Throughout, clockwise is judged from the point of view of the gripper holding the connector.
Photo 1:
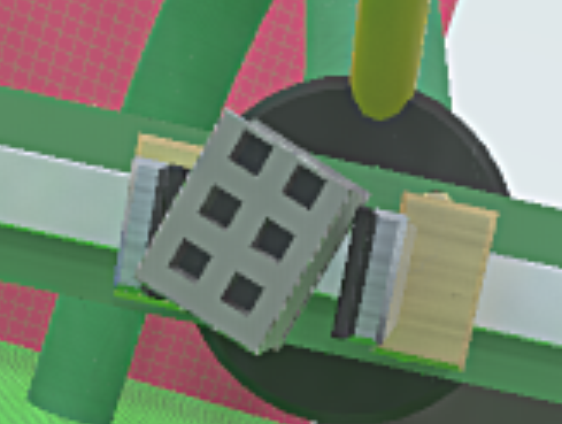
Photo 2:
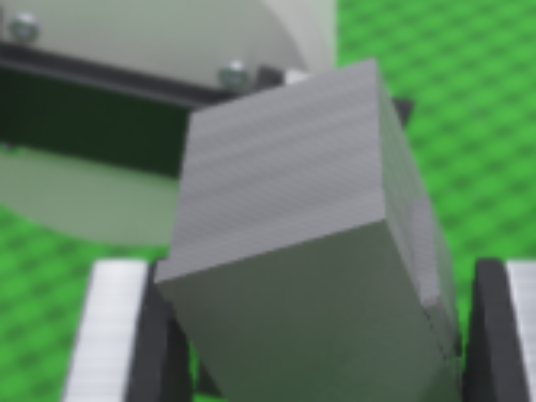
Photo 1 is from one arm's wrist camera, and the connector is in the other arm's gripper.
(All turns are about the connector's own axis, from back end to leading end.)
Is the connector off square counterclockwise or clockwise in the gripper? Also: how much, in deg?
Counterclockwise, 20°

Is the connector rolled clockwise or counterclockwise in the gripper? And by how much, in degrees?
Counterclockwise, 20°
